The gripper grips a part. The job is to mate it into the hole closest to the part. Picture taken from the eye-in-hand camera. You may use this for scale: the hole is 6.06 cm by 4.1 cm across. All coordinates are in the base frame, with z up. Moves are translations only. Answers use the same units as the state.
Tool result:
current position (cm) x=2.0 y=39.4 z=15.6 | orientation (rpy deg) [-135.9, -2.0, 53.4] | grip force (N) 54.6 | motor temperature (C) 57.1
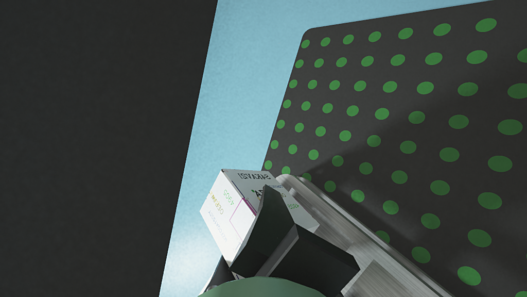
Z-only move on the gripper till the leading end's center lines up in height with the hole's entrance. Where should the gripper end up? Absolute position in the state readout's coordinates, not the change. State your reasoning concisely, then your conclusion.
Now at x=2.0 y=39.4 z=15.6
Move by x=0.0 y=0.0 z=-1.2
x: 2.0 + 0.0 = 2.0
y: 39.4 + 0.0 = 39.4
z: 15.6 - 1.2 = 14.4
So: x=2.0 y=39.4 z=14.4
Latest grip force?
54.6 N
